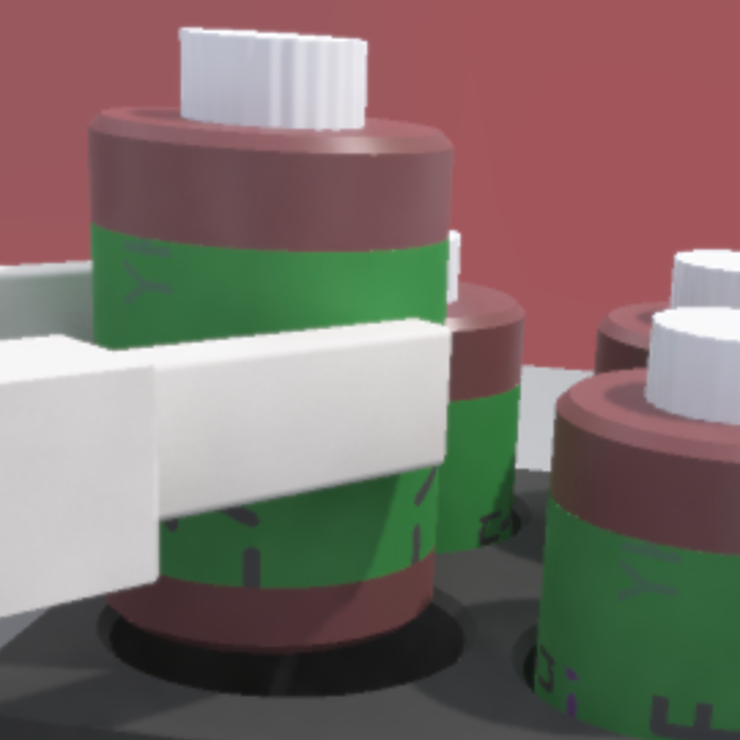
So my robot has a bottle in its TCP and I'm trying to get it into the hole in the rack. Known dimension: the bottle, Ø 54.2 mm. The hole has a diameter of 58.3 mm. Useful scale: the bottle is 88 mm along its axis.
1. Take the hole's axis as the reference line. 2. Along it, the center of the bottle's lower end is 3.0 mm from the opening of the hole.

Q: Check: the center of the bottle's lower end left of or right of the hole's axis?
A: Left
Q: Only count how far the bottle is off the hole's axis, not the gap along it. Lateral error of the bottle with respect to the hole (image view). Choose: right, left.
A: Left
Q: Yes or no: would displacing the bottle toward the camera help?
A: Yes
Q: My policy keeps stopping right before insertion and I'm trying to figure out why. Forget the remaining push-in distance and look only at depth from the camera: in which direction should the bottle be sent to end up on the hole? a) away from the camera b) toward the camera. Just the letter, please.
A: b
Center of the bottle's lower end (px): [270, 596]
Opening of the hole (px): [290, 621]
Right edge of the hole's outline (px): [464, 623]
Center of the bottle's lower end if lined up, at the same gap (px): [290, 604]
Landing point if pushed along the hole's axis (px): [270, 612]
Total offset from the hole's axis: 5.1 mm
